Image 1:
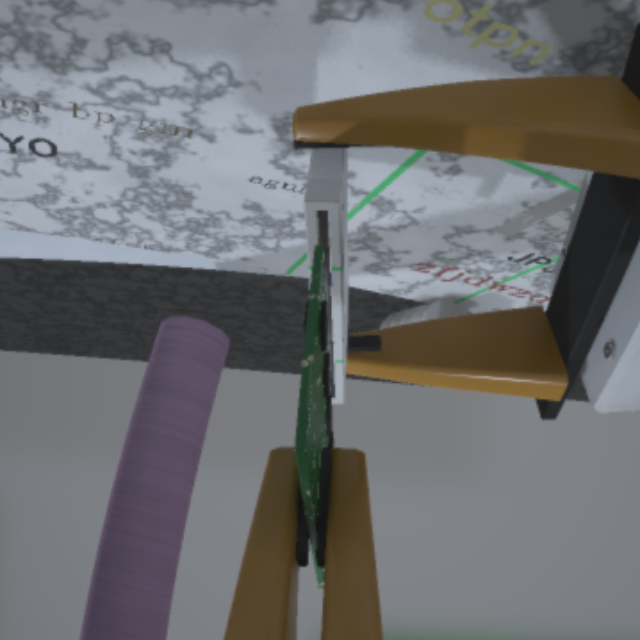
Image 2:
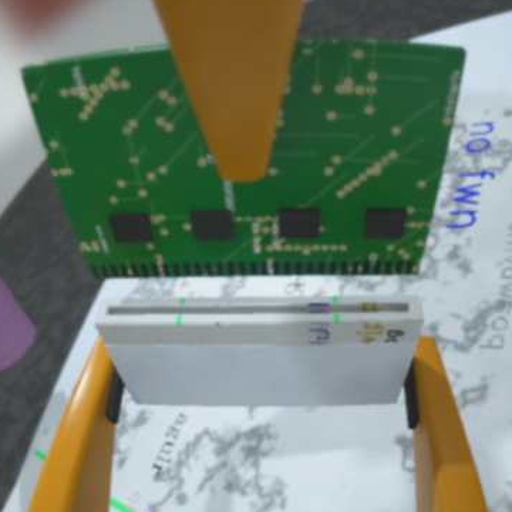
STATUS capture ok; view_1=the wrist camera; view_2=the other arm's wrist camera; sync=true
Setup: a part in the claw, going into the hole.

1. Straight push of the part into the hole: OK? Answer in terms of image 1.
Yes. It's lined up and straight, so push it straight in.
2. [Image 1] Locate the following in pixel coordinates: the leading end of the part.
[325, 352]
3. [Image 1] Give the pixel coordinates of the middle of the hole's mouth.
[327, 320]
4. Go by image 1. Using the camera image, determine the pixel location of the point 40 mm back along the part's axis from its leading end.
[314, 522]
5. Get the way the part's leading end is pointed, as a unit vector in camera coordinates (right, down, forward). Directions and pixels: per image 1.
[0.01, -0.82, 0.57]
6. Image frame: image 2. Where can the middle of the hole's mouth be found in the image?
[255, 308]
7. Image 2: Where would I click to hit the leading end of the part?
[251, 274]
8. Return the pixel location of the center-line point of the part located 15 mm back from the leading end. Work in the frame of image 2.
[245, 209]
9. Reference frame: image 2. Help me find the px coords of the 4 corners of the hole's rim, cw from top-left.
[111, 306], [406, 303], [407, 311], [109, 313]
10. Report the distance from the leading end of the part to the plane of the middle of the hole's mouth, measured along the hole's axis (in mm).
9.7 mm
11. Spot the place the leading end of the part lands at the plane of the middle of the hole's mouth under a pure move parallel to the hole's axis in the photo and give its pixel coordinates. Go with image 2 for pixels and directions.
[255, 308]
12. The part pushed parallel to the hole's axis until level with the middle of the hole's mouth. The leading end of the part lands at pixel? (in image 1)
[327, 320]
